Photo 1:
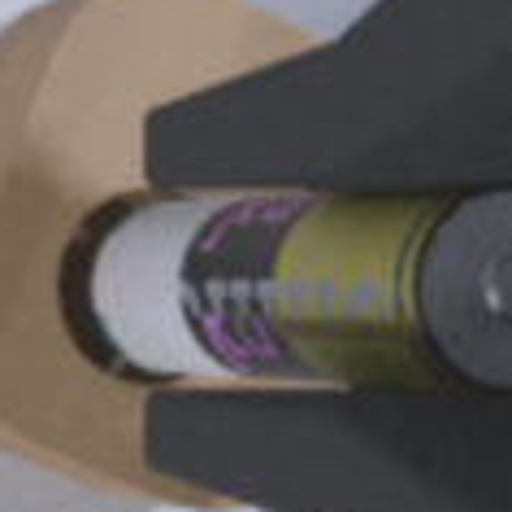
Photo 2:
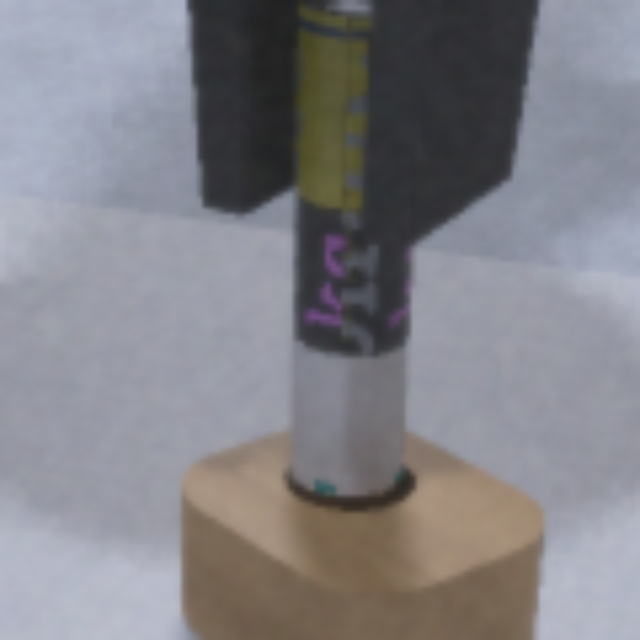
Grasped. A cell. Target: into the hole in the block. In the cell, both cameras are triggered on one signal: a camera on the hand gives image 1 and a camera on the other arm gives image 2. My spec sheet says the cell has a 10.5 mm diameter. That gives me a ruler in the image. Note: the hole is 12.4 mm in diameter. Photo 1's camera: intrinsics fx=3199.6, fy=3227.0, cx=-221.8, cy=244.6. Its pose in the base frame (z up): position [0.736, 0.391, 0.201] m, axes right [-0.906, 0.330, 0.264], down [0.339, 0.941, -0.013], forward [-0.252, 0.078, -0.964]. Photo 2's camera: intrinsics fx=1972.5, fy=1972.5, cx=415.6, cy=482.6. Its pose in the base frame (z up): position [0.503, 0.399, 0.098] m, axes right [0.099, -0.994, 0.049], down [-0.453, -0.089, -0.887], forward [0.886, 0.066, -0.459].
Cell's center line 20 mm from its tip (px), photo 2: (353, 270)
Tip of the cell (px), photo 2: (346, 473)
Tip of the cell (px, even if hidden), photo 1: (169, 287)
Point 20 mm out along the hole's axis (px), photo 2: (357, 279)
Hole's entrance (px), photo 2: (350, 479)
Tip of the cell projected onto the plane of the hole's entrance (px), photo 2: (345, 483)
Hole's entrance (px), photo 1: (149, 287)
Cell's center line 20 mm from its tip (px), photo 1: (305, 287)

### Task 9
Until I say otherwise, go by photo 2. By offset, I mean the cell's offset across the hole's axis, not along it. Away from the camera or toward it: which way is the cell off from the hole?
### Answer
toward

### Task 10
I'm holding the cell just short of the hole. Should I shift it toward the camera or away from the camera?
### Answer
I should shift it away from the camera.
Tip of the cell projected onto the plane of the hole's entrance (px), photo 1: (163, 287)
